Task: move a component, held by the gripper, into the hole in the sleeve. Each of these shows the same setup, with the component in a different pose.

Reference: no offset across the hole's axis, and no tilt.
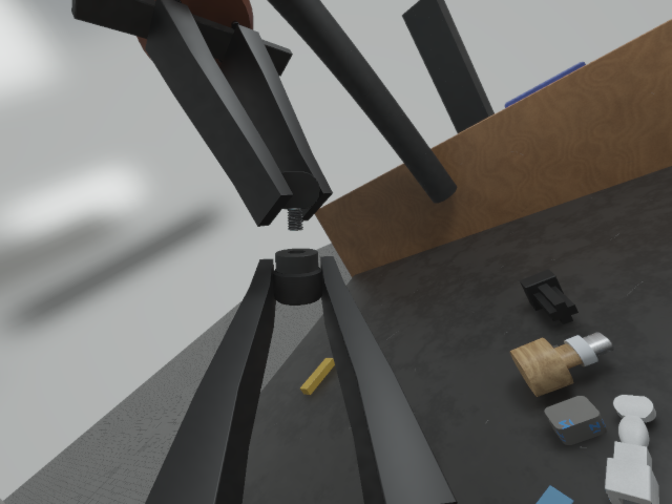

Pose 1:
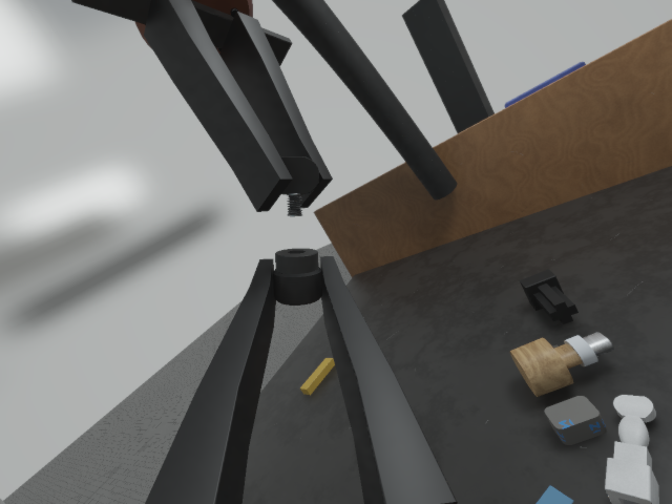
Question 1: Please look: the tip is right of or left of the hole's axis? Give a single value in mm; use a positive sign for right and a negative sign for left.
0
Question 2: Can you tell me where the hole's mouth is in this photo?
(296, 251)
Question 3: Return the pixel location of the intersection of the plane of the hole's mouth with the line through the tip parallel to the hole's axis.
(296, 251)

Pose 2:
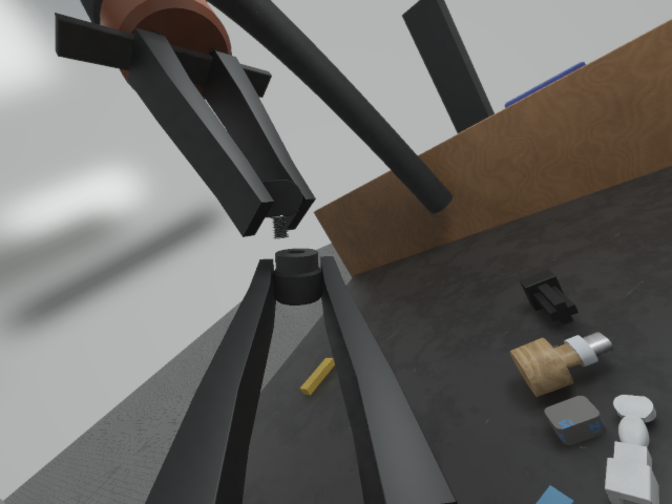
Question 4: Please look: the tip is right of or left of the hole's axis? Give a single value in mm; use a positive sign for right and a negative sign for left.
-7
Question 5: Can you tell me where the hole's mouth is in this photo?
(296, 251)
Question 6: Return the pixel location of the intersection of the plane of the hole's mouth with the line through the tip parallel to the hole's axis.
(282, 252)

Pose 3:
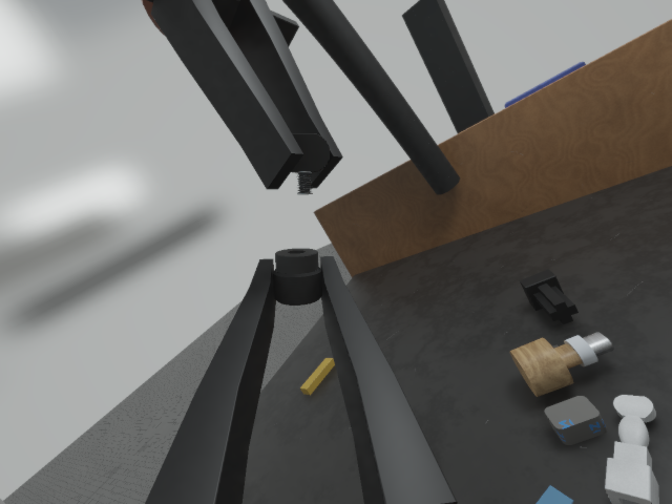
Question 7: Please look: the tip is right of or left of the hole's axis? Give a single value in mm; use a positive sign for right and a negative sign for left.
5
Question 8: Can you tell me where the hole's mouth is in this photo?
(296, 251)
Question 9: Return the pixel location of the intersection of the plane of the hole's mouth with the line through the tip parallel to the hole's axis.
(307, 251)

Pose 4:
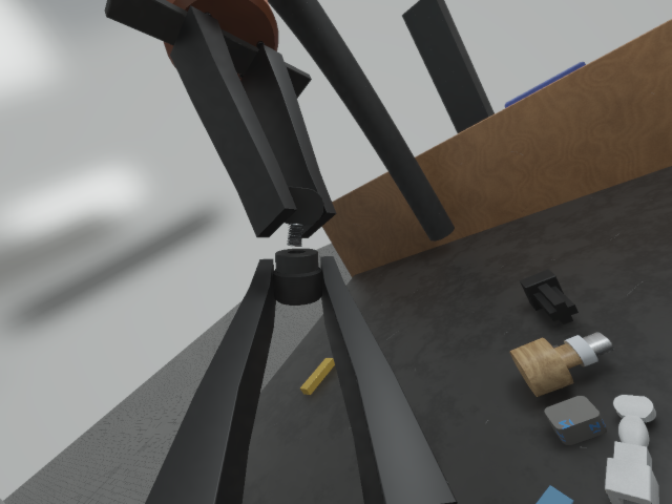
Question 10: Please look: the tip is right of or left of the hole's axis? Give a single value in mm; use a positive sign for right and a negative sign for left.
-1
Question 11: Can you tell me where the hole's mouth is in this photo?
(296, 251)
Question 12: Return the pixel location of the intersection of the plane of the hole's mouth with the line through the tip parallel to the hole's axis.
(294, 253)

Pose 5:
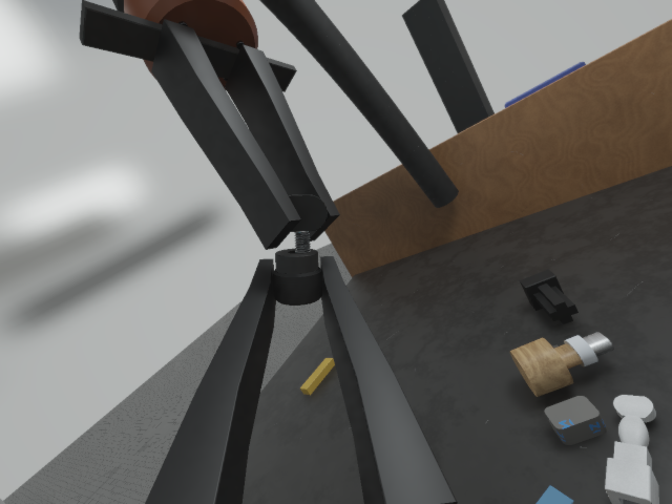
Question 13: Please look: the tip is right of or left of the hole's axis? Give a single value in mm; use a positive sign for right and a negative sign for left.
3
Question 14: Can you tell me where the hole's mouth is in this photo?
(296, 251)
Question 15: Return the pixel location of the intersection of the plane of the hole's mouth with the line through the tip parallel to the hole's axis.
(303, 252)

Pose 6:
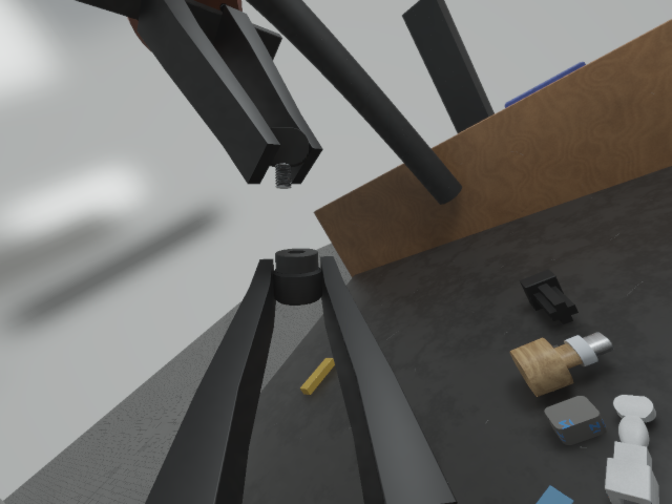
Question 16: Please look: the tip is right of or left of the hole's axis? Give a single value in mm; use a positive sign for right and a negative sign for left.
-5
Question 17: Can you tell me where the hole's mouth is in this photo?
(296, 251)
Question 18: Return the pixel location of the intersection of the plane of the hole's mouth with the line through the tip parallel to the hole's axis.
(286, 252)

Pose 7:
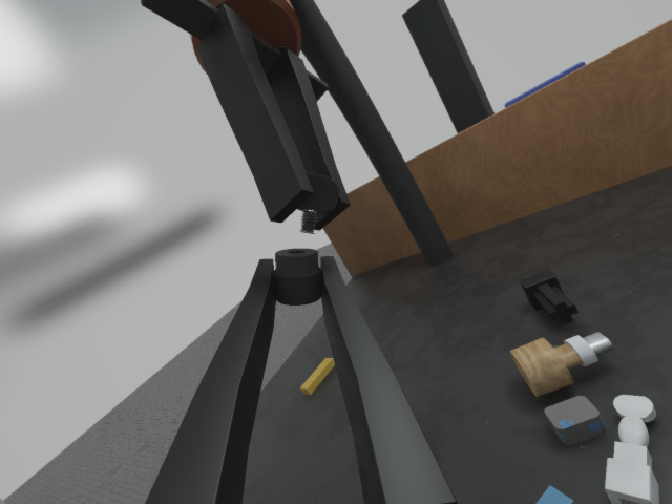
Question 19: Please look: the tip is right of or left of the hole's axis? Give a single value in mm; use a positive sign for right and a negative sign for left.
5
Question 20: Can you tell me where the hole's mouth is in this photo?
(296, 251)
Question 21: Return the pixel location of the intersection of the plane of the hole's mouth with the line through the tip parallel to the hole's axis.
(307, 253)
